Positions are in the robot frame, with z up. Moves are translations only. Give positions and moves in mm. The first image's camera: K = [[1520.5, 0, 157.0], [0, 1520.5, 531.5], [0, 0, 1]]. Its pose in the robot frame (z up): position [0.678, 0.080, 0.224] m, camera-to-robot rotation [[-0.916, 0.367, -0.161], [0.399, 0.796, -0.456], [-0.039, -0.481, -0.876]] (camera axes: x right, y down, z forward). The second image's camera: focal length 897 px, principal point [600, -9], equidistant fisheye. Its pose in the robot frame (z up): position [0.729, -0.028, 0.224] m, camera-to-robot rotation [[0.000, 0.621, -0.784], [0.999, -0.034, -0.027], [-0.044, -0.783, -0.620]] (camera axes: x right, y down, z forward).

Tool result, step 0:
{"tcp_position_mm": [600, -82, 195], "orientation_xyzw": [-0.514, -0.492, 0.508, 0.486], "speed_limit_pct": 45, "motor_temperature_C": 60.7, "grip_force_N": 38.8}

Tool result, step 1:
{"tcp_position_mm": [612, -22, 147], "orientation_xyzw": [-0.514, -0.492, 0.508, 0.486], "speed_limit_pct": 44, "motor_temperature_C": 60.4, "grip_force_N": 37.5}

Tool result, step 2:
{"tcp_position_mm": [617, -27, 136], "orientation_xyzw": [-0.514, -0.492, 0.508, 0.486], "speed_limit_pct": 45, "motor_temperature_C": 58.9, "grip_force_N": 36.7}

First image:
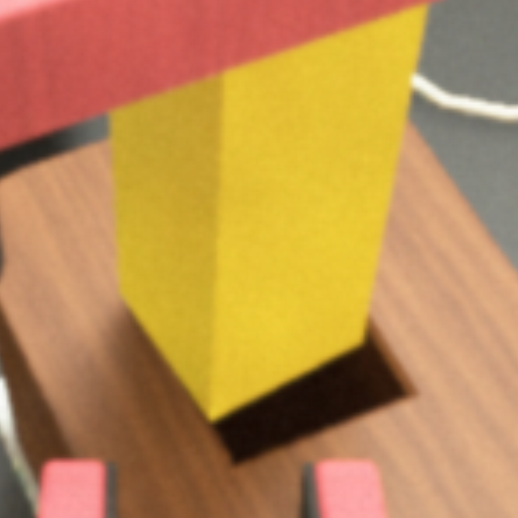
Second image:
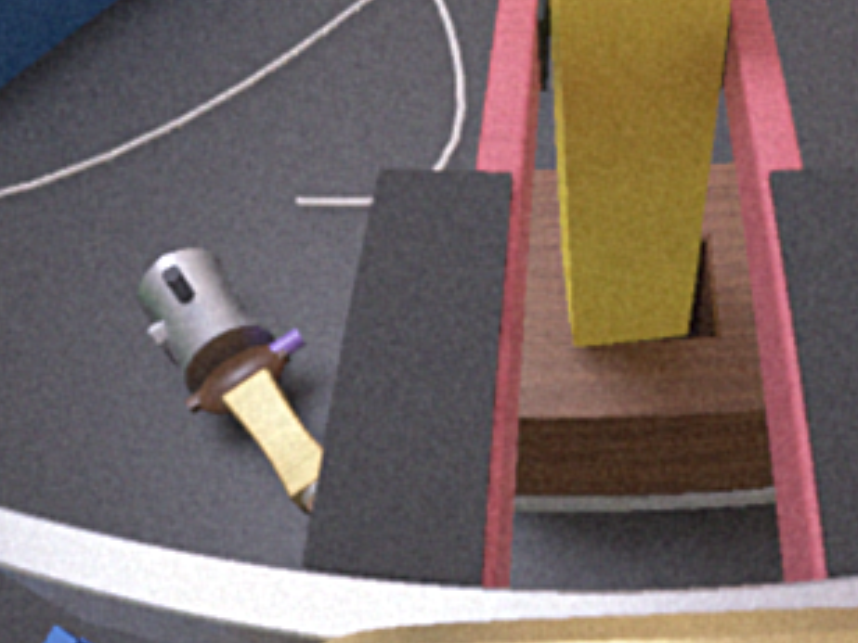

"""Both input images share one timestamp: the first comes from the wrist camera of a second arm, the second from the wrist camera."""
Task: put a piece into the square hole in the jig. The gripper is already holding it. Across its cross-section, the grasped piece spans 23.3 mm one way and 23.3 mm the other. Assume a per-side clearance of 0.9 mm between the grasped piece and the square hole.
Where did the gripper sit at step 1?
[612, -22, 147]

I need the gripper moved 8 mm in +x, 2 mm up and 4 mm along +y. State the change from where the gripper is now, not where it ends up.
[8, 4, 2]

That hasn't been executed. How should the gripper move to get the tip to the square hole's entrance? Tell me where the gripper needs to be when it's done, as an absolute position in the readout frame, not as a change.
[614, -20, 135]
